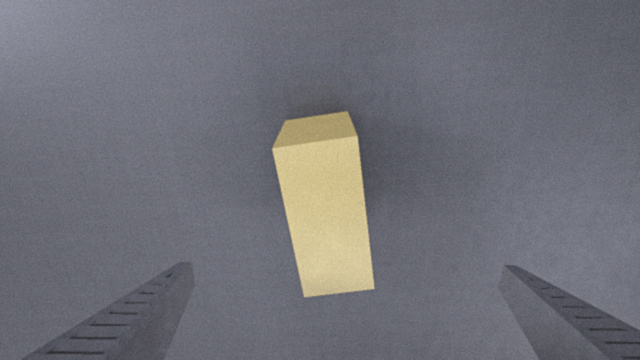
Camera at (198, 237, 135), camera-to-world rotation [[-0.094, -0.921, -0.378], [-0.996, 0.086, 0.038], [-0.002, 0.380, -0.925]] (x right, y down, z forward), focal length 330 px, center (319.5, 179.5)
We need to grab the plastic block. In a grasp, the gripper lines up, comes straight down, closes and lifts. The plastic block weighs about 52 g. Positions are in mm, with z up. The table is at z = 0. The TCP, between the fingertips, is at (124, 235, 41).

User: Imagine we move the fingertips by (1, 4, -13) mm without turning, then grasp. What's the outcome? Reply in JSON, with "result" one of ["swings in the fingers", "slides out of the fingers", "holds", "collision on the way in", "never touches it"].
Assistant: {"result": "holds"}
